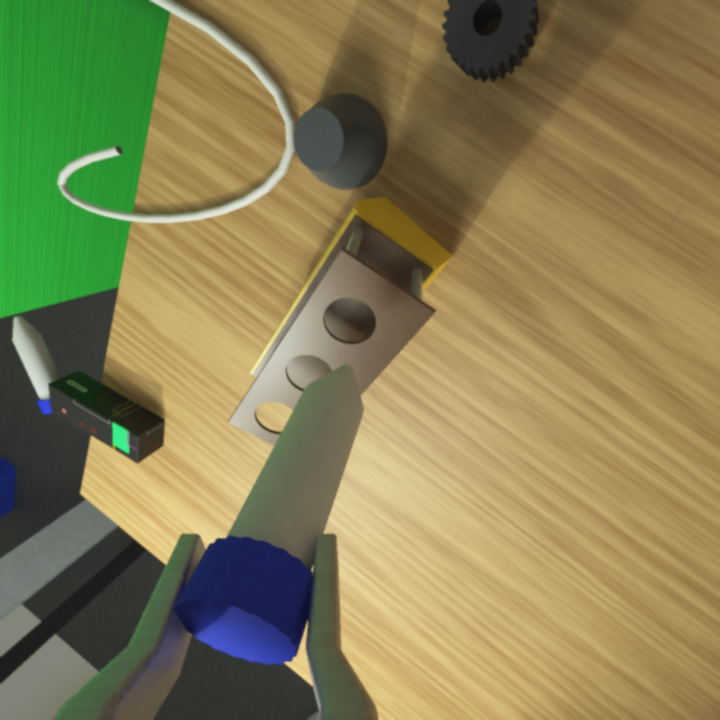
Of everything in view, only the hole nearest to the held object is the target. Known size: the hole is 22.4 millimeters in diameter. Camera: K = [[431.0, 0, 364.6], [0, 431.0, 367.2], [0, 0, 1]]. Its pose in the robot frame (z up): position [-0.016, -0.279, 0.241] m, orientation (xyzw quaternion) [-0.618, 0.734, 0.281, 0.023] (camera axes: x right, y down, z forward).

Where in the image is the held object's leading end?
x=347, y=370
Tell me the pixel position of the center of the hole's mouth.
x=349, y=321
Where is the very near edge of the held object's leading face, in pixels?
x=348, y=365
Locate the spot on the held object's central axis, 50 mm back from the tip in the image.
x=302, y=474
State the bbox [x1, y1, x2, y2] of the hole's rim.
[323, 297, 376, 344]
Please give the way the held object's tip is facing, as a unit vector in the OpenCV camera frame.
[0.22, -0.59, 0.78]
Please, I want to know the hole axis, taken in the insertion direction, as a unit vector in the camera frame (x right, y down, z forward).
[0.10, -0.59, 0.80]
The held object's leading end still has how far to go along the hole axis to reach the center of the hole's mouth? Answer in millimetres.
26.7 mm
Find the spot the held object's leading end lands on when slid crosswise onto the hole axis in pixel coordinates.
x=339, y=358
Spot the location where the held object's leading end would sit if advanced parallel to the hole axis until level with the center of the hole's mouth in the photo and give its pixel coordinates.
x=355, y=333
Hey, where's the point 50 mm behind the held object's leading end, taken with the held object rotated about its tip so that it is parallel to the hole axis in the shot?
x=322, y=475
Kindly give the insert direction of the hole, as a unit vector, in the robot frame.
[0.26, 0.21, -0.94]
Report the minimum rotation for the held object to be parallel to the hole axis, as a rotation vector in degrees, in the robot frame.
[6, -2, 1]
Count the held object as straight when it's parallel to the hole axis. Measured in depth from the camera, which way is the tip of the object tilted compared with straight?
Toward the camera
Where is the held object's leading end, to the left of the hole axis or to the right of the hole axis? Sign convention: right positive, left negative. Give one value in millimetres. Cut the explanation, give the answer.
3.7
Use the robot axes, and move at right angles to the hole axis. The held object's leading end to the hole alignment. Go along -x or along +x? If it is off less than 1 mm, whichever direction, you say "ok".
+x
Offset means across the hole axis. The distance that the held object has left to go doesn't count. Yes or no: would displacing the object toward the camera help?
Yes
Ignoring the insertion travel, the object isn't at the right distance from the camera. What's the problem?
It's too far from the camera.
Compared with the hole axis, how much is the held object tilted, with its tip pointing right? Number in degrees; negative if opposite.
6
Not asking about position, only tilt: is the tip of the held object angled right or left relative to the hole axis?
right
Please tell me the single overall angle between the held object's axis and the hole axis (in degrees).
7°
